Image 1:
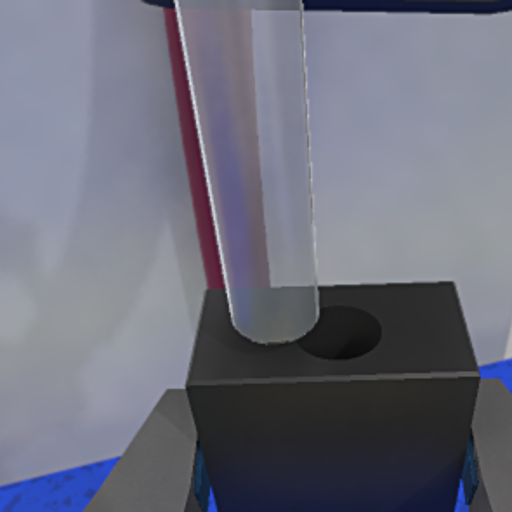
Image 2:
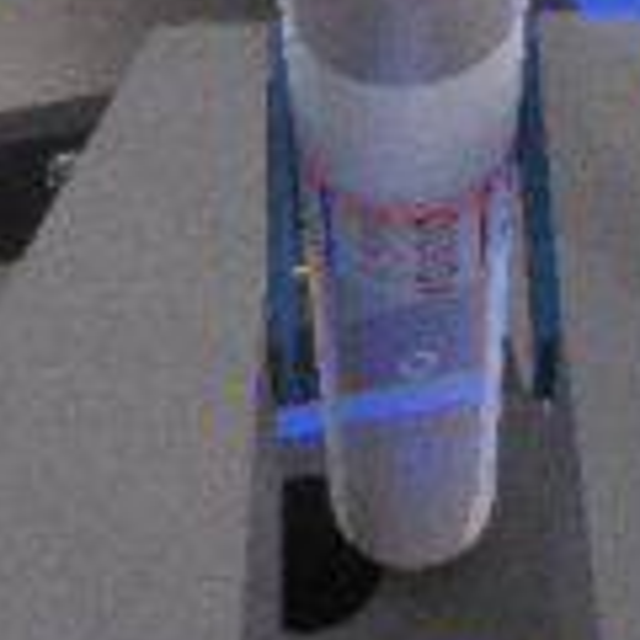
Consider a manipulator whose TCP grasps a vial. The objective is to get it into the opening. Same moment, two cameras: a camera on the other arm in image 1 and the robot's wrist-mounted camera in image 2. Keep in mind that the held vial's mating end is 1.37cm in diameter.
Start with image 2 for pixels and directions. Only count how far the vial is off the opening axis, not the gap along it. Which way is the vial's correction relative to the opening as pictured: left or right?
Left
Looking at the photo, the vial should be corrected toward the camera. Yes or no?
Yes
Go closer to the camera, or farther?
Closer.
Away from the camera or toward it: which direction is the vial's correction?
Toward the camera.
